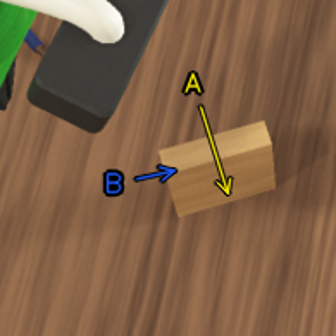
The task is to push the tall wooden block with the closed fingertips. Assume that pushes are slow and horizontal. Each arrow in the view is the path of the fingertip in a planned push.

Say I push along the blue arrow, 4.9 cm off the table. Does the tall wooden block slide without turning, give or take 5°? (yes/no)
yes
